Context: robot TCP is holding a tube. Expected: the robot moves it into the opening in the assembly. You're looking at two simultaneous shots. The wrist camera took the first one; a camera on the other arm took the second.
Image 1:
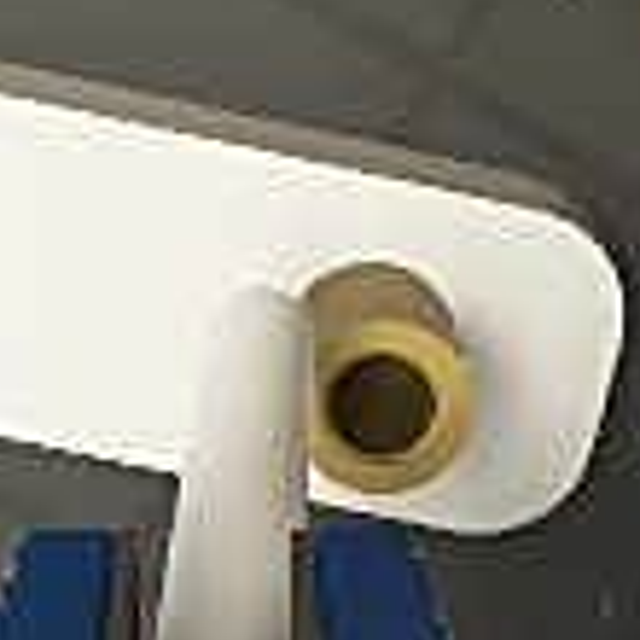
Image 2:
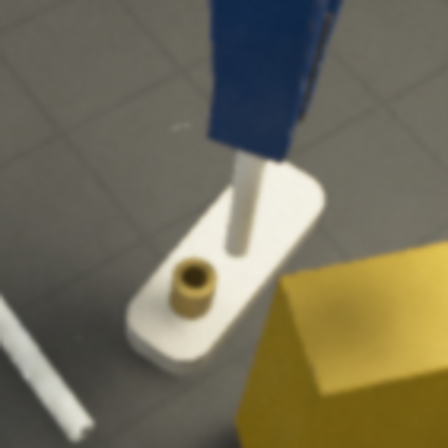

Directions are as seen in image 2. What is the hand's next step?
Tilt the tube's rear end 4.0° towards the camera, pivoting on its tip. Move the tube 10 mm left and 7 mm towards the camera. Then slide it straight in.
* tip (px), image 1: [261, 337]
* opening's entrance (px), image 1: [382, 408]
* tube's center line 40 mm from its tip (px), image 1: [233, 587]
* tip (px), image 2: [236, 248]
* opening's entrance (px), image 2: [194, 276]
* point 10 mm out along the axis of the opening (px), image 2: [197, 259]
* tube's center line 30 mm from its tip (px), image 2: [248, 182]
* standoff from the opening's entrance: 8 mm
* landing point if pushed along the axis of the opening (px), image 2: [233, 262]
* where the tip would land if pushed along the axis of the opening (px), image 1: [259, 301]

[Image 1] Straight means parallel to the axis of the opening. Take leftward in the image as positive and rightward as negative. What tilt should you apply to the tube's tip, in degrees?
3.8°

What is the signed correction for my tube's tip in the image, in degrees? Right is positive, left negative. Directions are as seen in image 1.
-3.8°

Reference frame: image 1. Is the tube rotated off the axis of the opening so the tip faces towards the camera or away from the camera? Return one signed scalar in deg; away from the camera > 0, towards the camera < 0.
-1.9
